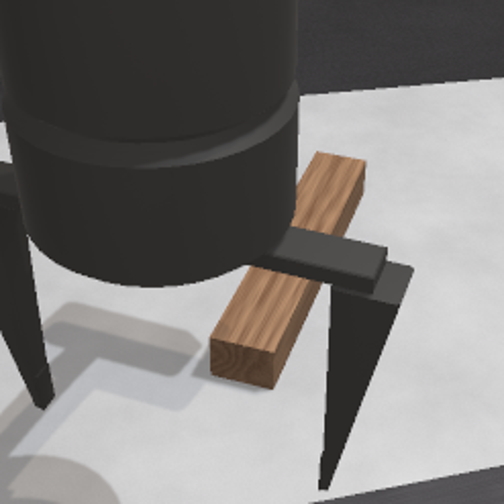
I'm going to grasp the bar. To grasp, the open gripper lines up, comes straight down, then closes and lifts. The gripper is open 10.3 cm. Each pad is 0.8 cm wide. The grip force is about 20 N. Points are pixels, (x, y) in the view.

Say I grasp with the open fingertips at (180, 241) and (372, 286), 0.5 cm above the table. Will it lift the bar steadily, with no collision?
Yes
